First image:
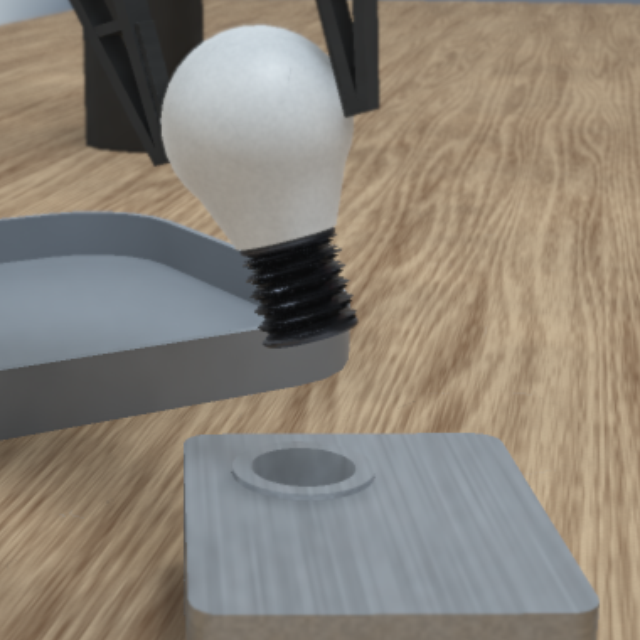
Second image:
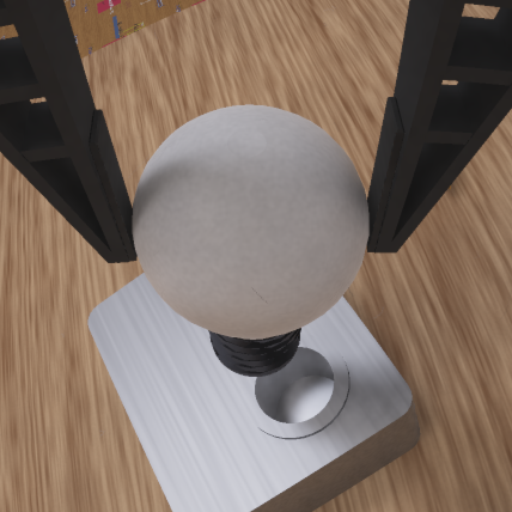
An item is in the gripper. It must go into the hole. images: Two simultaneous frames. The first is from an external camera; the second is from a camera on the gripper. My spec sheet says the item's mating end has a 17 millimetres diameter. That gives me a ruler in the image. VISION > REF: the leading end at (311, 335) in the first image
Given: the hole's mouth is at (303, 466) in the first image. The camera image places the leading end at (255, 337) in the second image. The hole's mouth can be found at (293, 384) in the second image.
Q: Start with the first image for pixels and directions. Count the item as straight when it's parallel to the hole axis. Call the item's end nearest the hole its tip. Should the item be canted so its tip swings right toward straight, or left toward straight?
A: Left
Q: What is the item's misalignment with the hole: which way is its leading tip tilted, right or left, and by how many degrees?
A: Right, 15 degrees
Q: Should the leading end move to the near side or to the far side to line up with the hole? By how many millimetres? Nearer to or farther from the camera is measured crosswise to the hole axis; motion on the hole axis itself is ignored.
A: 1 mm to the far side
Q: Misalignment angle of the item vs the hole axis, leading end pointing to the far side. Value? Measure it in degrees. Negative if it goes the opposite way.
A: -8
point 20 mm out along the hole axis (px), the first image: (305, 354)
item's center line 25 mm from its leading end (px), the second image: (252, 266)
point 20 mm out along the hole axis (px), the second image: (266, 345)
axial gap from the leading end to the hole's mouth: 24 mm
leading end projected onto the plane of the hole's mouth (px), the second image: (288, 383)
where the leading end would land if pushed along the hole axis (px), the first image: (308, 468)
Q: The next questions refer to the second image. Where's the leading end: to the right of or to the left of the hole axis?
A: left
